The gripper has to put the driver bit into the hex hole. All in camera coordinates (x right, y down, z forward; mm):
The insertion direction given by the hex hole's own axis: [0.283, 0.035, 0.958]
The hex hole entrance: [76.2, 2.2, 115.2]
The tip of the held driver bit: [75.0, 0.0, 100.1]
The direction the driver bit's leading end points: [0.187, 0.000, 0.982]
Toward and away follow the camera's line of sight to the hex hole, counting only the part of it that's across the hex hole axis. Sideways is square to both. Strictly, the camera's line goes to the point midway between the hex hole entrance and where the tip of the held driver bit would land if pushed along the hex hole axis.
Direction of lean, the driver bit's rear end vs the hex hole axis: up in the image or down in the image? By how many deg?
down, 2°

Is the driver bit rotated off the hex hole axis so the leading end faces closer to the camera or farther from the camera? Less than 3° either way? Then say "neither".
closer

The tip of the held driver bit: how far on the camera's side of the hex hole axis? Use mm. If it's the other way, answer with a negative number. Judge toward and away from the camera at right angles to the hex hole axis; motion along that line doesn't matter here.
-3.3

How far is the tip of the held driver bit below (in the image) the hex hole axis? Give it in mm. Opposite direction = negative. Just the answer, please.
-1.4
